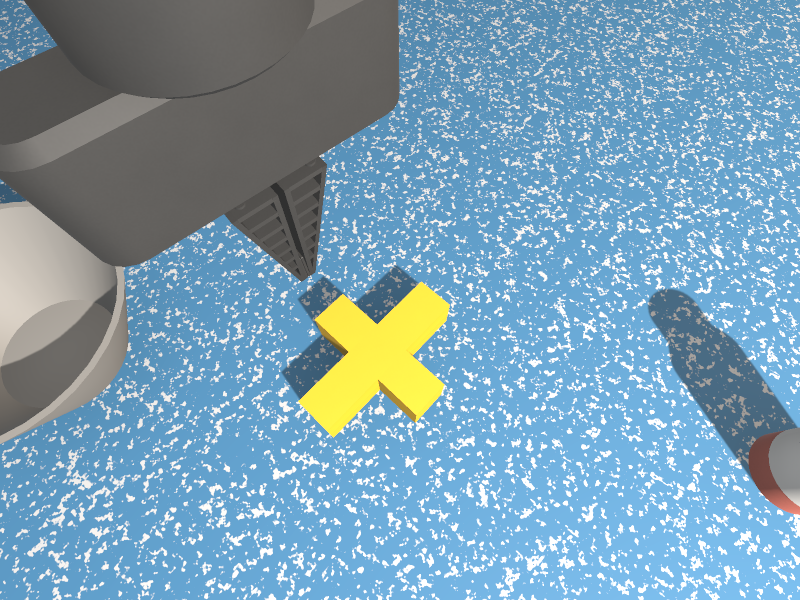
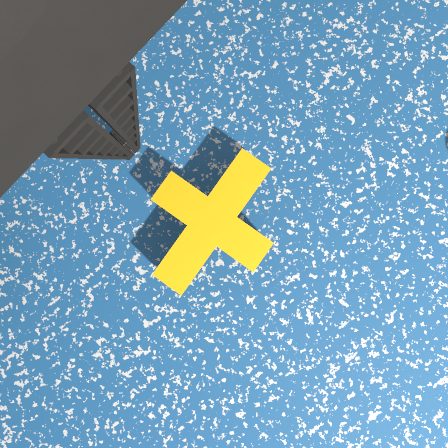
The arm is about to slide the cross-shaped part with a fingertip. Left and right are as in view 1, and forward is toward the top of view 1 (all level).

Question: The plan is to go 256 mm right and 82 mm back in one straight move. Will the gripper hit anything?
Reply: Yes
